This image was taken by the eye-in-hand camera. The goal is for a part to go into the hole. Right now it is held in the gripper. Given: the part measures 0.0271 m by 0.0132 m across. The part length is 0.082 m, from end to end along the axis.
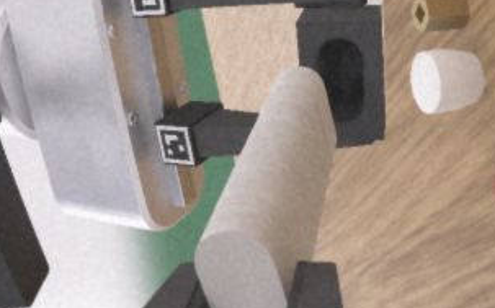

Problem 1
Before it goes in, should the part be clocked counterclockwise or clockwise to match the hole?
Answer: clockwise
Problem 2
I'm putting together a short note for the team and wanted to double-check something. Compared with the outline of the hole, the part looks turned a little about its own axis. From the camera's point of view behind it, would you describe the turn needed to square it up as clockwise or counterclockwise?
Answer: Clockwise
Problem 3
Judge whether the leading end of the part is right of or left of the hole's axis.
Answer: Left
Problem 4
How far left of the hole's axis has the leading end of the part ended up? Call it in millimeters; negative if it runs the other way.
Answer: 7.0
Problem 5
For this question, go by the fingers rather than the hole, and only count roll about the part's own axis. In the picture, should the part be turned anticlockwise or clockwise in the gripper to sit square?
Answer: clockwise
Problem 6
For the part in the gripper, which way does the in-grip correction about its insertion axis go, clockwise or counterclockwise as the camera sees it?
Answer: clockwise
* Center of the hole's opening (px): (341, 82)
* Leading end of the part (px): (306, 114)
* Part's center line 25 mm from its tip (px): (292, 154)
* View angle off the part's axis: 23.1°
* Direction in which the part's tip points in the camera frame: [0.02, -0.45, 0.89]
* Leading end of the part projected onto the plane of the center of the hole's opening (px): (318, 78)
